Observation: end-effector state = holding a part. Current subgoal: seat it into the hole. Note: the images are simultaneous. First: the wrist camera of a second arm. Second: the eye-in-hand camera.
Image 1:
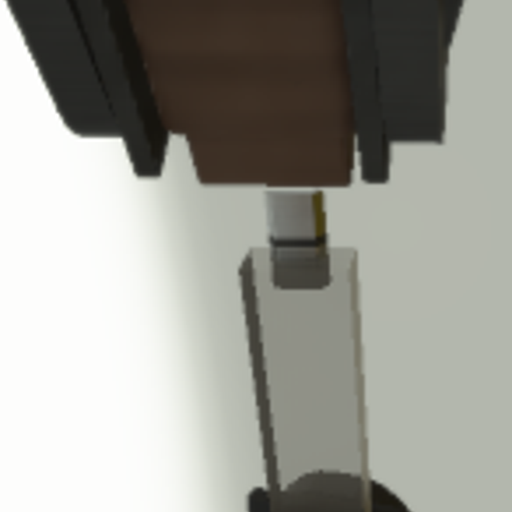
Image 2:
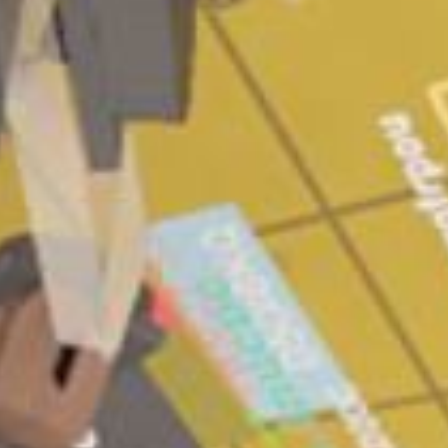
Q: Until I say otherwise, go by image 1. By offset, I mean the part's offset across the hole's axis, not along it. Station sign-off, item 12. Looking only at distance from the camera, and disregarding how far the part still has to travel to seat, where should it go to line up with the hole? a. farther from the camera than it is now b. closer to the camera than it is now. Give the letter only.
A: b
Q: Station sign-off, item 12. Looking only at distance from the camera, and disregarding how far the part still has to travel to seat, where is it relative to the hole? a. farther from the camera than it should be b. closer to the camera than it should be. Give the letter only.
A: a
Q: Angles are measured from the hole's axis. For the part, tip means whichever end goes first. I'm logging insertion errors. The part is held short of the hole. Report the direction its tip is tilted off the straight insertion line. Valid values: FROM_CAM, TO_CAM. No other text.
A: FROM_CAM
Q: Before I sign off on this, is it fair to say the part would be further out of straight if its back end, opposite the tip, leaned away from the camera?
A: No
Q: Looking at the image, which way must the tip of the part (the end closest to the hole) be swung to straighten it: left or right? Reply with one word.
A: left
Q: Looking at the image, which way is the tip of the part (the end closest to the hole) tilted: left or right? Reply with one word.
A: right
